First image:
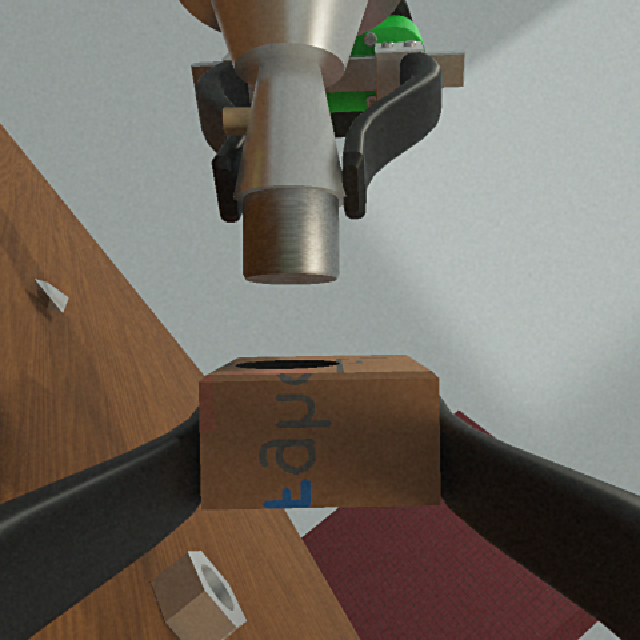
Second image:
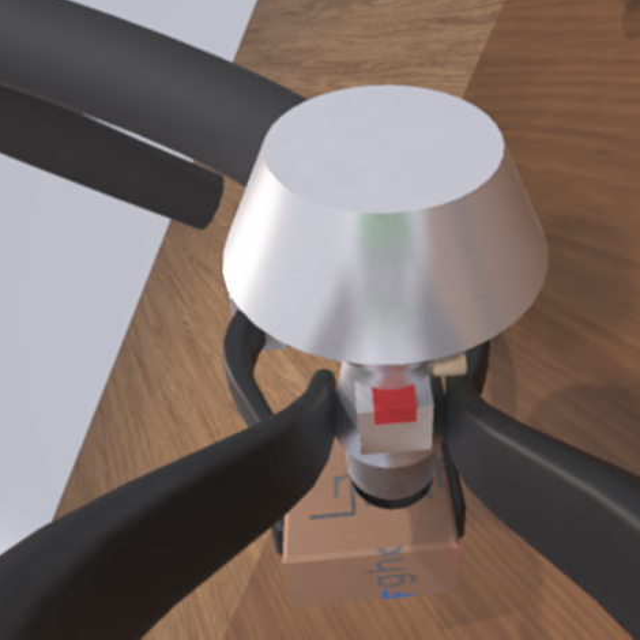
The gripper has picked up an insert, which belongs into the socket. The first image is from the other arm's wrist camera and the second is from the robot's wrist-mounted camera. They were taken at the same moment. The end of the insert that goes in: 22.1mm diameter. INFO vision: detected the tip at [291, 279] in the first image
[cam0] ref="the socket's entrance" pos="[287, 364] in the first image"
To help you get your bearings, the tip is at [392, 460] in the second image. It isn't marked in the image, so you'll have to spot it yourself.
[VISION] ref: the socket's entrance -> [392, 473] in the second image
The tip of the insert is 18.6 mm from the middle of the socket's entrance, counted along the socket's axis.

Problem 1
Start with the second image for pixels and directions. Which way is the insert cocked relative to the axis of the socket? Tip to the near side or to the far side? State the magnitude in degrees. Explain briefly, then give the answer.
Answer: If it were straight, the insert would be seen about 36° from end-on
It's seen about 32° from end-on
Its tail end leans 36 - 32 = 4° to the near side, so its tip points to the far side
=> far side, 4 degrees
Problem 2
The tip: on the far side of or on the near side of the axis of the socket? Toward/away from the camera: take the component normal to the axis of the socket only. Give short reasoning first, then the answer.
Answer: The second image: tip at [392, 460], socket at [392, 473]
The first image: tip at [291, 279], socket at [287, 364]
Let g be the gap along the axis, d the offset away from the second image's camera, and s the offset to the right in the second image
s ≈ 0.0 mm
In the second image it looks 3.2 mm out along the axis: 0.58 g + 0.82 d = 3.2
In the first image it looks 19.3 mm out along the axis: 1.0 g - 0.09 d + 0.01 s = 19.3
Solving: g = 18.5 mm, d = -9.2 mm
=> near side
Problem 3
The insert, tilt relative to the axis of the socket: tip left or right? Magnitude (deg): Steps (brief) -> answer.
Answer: Tip at [392, 460]
50 mm back along its center line: [388, 317]
If it were straight, that would be at [387, 303]
The difference has a component of 0.0 px right
At about 5.21 px/mm, that's 0.0 / 5.21 = 0.0 mm
Its tail end leans asin(0.0 / 50) = 0° that way
=> 0 degrees
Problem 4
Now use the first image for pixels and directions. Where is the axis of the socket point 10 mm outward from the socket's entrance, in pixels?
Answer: [286, 317]
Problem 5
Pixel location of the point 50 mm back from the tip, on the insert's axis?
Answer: [289, 67]
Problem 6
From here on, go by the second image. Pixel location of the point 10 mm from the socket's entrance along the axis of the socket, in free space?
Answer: [391, 451]
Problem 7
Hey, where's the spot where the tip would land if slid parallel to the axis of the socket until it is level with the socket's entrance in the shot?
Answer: [393, 503]
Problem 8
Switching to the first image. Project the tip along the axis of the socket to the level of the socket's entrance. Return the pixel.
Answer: [293, 360]
